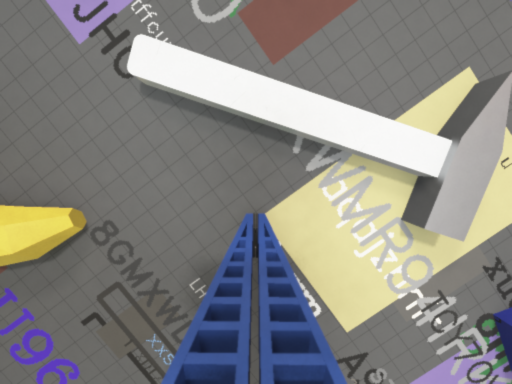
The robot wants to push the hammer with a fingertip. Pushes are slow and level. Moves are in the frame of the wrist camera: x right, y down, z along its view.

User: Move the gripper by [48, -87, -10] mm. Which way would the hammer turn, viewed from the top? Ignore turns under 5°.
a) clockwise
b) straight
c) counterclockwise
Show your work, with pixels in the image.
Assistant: The push goes from [255, 227] to [351, 56].
In the image, it goes mostly up.
The center of mass is at [435, 164].
The push's line passes left of the center of mass.
Pushing up, left of the center of mass, turns it clockwise.
Answer: a

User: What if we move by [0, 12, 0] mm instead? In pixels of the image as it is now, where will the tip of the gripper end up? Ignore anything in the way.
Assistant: [255, 250]

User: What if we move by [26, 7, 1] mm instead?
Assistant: [303, 239]

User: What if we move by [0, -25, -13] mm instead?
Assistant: [255, 180]

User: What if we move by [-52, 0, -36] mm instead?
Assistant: [123, 240]
